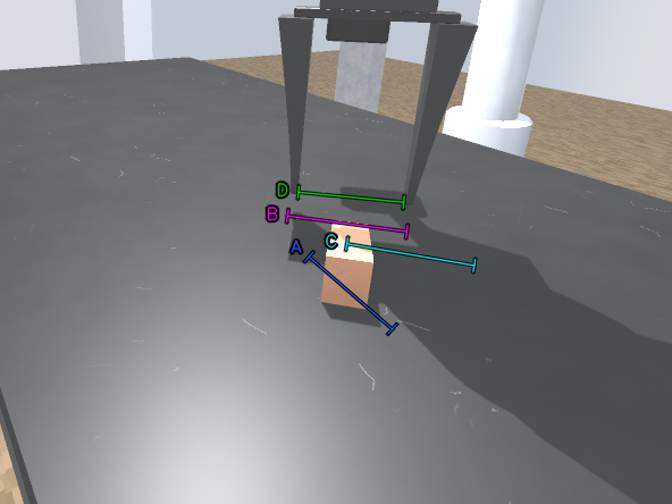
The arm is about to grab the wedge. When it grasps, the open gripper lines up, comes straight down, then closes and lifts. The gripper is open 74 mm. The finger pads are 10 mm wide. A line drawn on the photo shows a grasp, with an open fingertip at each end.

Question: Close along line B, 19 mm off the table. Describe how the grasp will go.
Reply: The fingers miss it, and close on air.
